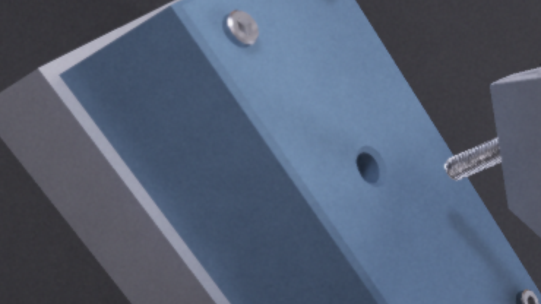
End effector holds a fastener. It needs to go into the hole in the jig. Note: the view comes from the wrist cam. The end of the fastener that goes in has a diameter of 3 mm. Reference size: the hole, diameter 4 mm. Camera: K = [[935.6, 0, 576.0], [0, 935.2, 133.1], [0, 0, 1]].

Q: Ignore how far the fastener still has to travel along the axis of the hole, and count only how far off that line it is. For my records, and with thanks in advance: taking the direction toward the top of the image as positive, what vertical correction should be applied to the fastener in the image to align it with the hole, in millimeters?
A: +4.3 mm

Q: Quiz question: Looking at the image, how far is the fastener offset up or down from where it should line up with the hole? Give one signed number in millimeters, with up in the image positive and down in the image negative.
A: -4.3 mm

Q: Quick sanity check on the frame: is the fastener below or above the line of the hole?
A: Below

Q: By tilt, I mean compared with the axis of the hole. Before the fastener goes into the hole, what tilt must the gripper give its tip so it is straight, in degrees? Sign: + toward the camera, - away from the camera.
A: +12°

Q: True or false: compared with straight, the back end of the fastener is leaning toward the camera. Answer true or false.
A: true

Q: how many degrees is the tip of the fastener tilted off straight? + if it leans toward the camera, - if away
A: -12°

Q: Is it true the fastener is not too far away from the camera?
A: No
